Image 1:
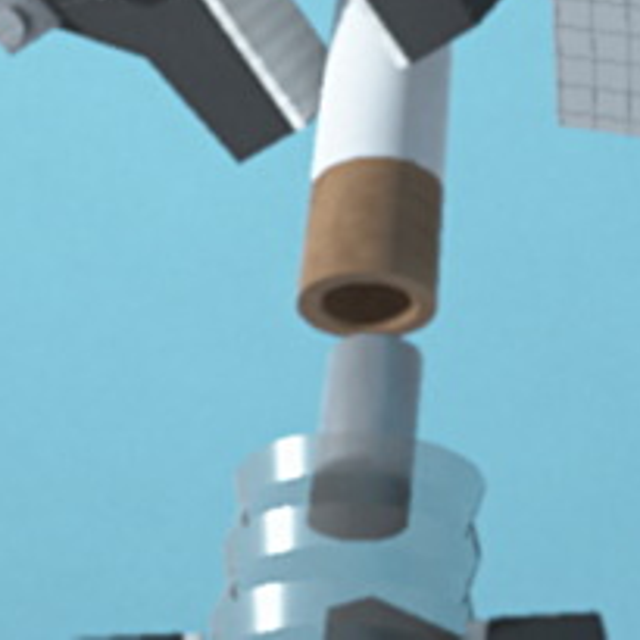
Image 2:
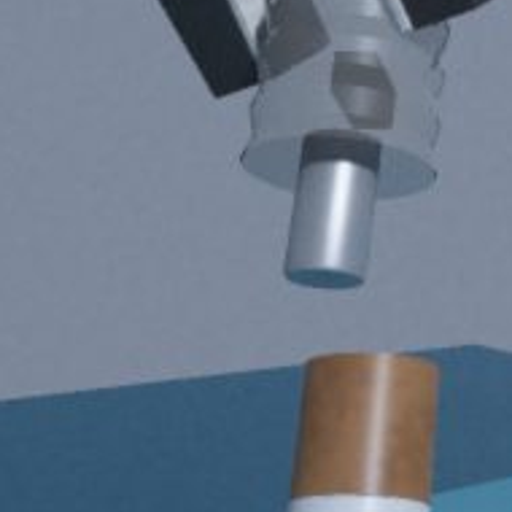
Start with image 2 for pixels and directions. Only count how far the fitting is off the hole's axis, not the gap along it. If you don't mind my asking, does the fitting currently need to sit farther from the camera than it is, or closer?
farther
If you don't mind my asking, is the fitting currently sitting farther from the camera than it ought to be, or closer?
closer
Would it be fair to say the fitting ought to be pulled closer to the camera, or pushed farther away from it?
pushed
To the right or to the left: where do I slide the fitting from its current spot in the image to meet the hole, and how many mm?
To the right, 5.7 mm
